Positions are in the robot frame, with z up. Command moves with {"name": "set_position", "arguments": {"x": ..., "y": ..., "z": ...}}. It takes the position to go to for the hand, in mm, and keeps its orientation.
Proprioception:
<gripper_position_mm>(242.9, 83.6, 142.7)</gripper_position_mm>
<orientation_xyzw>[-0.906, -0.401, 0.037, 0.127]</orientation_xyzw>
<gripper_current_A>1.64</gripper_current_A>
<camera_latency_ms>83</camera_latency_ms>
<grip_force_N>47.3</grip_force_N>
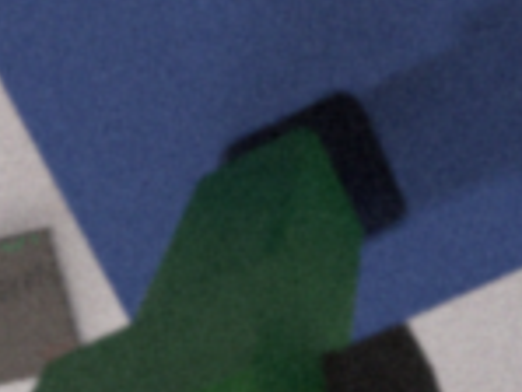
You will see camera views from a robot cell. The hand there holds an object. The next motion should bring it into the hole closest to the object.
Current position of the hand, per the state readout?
(242.9, 83.6, 142.7)
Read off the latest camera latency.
83 ms
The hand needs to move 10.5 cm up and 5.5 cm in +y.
{"name": "set_position", "arguments": {"x": 242.9, "y": 138.6, "z": 247.7}}
